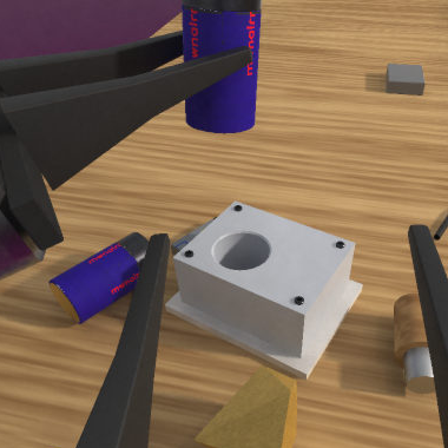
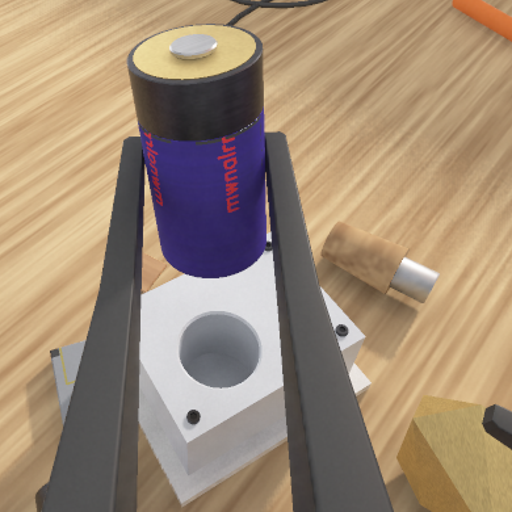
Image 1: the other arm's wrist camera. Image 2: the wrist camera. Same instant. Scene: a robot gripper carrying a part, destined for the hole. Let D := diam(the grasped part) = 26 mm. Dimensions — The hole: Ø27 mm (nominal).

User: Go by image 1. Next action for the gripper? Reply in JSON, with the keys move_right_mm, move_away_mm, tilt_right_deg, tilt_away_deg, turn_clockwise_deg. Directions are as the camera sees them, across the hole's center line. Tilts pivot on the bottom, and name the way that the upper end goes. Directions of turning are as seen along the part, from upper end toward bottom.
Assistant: {"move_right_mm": 5.2, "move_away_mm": -1.4, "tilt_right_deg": -5, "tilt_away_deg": -8, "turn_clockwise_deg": 0}
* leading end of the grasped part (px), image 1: [220, 122]
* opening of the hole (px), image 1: [241, 249]
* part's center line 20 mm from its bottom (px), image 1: [221, 65]
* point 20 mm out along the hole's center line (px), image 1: [239, 215]
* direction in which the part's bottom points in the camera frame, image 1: [-0.06, 0.80, 0.59]
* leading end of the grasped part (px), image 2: [213, 240]
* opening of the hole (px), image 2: [218, 348]
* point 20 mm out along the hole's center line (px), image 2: [220, 316]
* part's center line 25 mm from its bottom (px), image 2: [204, 157]
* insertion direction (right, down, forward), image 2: [0.03, 0.68, 0.73]
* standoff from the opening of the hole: 0.063 m
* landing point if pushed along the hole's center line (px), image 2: [209, 360]
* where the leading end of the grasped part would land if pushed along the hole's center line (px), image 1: [230, 248]
